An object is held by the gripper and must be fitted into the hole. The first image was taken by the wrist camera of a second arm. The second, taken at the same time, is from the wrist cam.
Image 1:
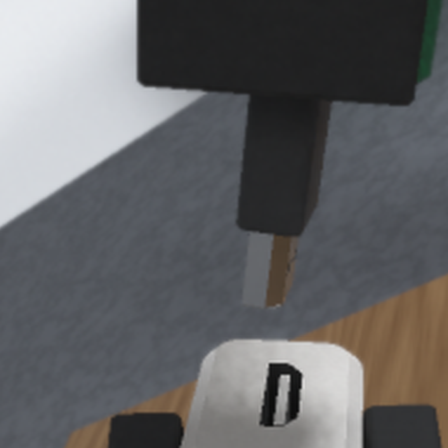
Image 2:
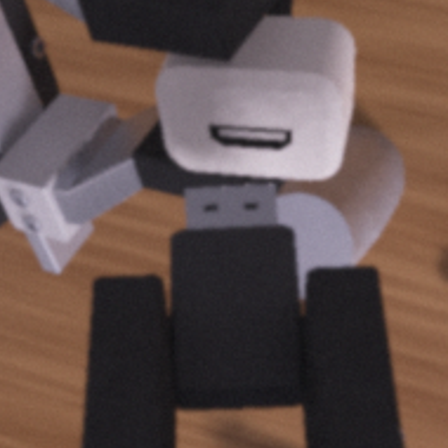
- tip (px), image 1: (269, 292)
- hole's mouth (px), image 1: (282, 393)
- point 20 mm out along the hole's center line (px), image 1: (284, 257)
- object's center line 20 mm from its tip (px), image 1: (290, 119)
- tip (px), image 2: (230, 194)
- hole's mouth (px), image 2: (250, 137)
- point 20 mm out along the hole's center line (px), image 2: (225, 225)
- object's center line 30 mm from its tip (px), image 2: (237, 360)
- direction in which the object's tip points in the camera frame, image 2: [-0.01, -0.87, 0.49]
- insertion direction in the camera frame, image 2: [0.24, -0.81, 0.53]
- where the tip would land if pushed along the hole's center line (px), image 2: (249, 129)
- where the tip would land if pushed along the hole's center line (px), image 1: (268, 393)

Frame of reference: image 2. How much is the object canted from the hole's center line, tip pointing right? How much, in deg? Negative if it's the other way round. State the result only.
-15

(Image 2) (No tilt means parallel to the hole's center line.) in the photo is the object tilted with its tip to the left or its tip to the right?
left

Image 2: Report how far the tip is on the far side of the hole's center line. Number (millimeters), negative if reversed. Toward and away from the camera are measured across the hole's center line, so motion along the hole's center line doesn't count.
-1.7

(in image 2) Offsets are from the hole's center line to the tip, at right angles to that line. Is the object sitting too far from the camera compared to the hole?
No

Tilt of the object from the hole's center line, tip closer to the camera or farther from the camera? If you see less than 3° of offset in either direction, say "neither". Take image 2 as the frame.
neither

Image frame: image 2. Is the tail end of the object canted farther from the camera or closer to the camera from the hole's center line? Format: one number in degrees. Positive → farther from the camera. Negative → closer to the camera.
+1

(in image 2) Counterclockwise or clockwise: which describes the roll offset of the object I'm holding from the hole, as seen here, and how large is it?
Clockwise, 4°.

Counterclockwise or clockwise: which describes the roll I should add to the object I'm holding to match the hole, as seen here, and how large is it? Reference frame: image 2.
Counterclockwise, 4°.

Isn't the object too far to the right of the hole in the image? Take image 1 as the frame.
No
